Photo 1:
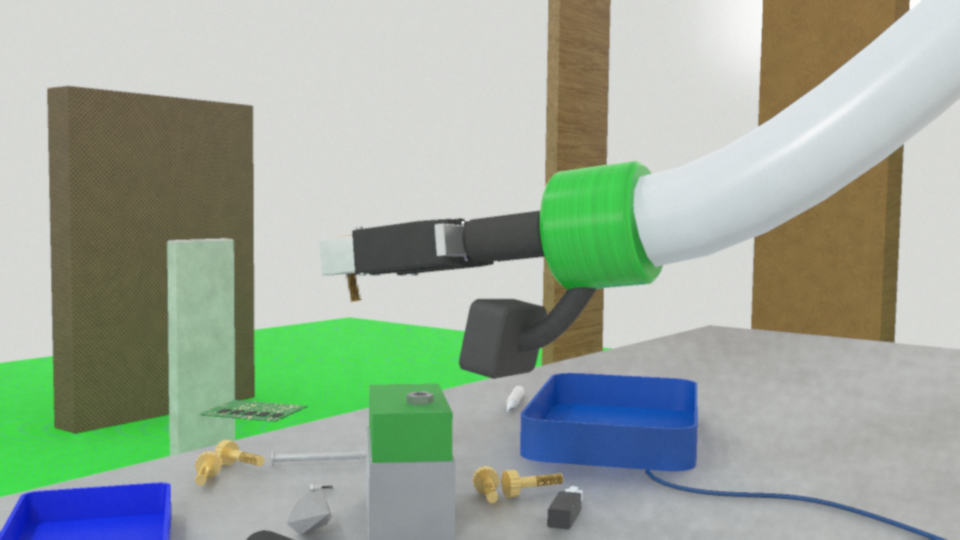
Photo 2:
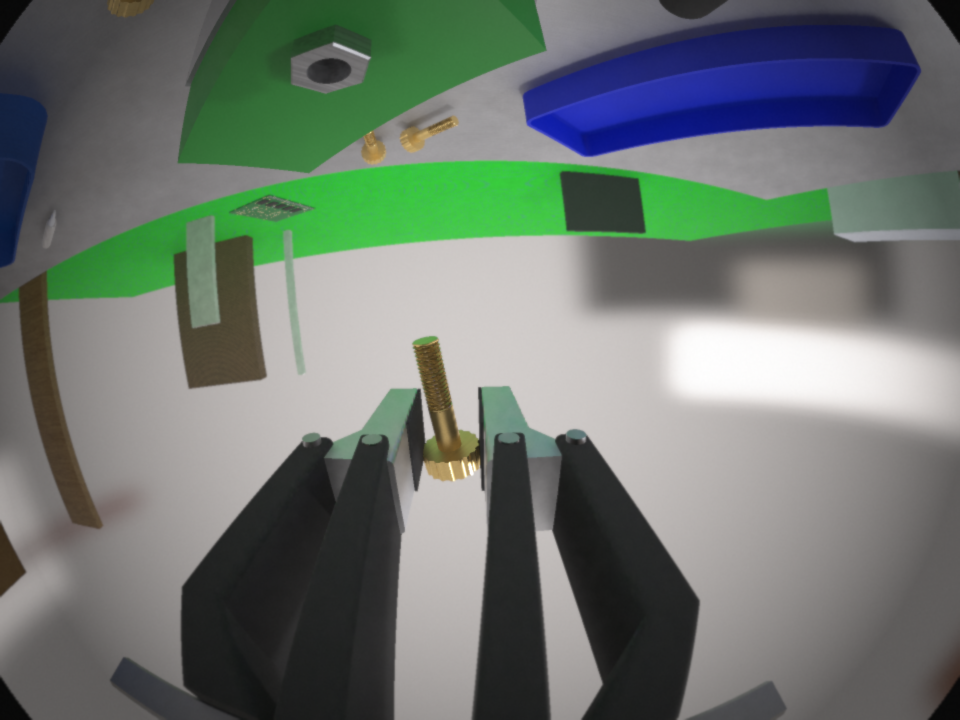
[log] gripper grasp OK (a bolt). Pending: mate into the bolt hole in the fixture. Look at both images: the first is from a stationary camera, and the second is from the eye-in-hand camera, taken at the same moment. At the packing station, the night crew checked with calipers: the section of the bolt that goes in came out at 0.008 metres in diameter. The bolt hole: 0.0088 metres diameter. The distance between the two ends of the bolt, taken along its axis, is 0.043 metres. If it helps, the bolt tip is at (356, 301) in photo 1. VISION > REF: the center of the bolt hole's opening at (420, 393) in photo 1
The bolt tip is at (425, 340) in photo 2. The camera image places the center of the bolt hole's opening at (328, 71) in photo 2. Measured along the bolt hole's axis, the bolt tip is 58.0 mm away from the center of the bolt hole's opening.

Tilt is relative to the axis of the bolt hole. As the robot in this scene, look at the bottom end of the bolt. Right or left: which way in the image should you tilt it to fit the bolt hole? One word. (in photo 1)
left
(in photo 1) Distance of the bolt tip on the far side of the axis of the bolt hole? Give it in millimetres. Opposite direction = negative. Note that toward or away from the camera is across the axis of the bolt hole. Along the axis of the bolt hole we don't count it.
16.6
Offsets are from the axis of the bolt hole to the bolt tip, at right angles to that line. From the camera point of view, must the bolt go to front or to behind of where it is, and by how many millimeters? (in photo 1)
To front, 16.6 mm
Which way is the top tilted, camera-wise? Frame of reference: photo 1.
Away from the camera.
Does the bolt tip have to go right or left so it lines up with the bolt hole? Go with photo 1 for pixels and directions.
right
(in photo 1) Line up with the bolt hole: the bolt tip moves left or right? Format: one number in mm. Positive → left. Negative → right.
-41.5
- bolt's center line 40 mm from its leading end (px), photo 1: (344, 241)
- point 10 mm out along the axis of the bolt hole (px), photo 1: (420, 378)
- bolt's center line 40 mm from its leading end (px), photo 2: (452, 455)
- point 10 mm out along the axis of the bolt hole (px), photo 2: (326, 112)
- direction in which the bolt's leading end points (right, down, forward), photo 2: [-0.16, -0.92, -0.34]
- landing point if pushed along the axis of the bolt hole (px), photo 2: (409, 147)
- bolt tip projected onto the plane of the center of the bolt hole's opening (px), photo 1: (355, 389)
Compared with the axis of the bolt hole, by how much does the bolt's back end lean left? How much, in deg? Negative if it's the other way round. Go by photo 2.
-7
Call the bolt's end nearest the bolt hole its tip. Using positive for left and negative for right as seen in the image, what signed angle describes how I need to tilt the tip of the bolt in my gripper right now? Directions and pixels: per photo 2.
-7°
